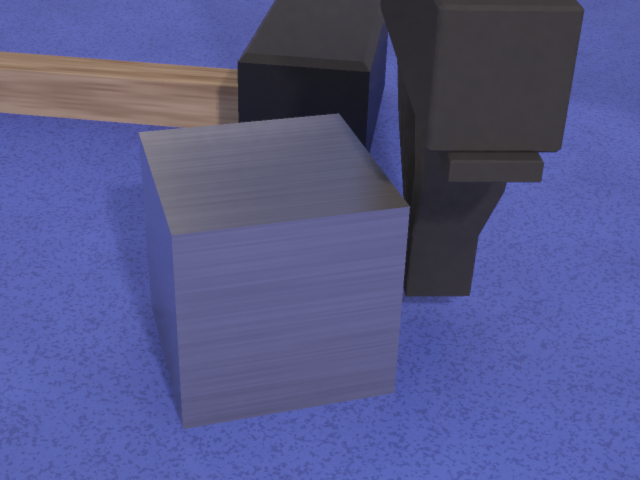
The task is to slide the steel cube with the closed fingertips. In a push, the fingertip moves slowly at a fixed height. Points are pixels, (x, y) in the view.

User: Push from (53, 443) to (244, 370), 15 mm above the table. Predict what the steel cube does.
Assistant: It slides, and turns counterclockwise by about 15° (seen from above).
